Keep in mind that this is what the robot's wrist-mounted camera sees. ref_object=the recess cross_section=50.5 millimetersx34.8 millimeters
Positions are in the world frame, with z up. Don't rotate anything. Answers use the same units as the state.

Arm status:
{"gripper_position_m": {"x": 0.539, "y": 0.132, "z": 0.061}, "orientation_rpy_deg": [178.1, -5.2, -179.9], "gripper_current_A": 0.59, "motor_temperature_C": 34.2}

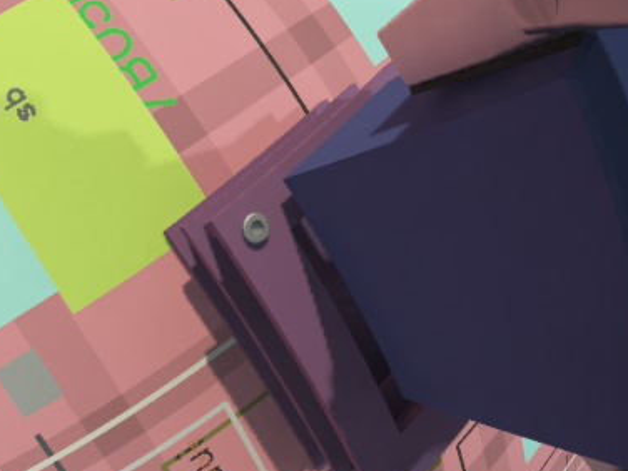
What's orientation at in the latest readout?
[178.1, -5.2, -179.9]

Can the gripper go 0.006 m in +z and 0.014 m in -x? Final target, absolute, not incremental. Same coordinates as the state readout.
{"x": 0.525, "y": 0.132, "z": 0.067}

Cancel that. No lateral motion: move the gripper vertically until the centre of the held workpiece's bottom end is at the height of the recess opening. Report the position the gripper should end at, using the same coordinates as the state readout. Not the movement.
{"x": 0.539, "y": 0.132, "z": 0.058}
